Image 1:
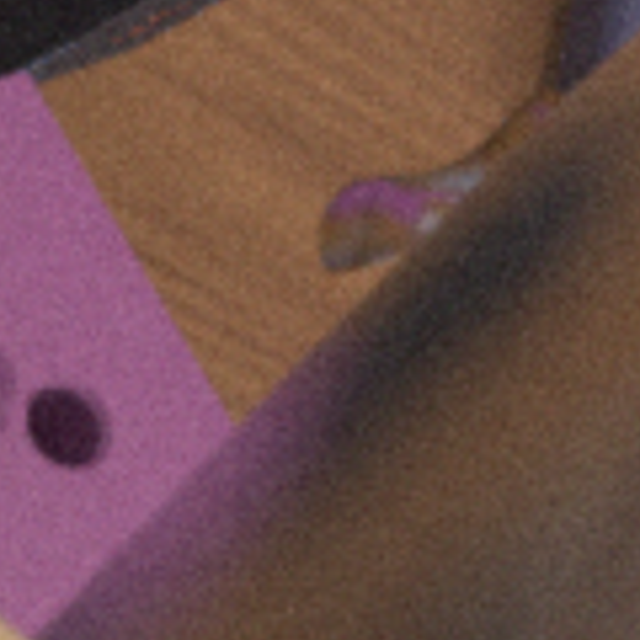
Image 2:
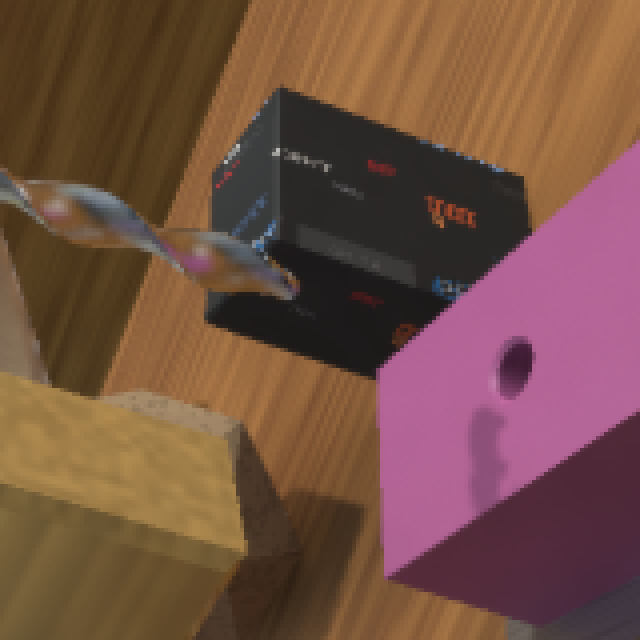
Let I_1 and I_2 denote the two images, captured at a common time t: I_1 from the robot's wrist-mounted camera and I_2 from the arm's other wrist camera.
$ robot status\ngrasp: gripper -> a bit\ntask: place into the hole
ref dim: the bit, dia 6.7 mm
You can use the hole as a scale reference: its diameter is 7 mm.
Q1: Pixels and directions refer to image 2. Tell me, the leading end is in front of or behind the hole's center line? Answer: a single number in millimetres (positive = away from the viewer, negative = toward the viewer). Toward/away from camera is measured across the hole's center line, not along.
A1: 5.2
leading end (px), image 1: (332, 238)
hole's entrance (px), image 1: (69, 423)
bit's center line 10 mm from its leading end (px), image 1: (433, 192)
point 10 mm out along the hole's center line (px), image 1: (162, 377)
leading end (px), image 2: (286, 286)
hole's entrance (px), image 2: (510, 369)
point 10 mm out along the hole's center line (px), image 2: (434, 342)
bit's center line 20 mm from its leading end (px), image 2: (130, 231)
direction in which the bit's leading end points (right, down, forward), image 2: [0.92, 0.32, 0.21]
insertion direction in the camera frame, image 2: [0.93, 0.32, 0.17]
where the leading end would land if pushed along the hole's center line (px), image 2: (489, 356)
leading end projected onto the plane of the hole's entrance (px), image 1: (78, 367)
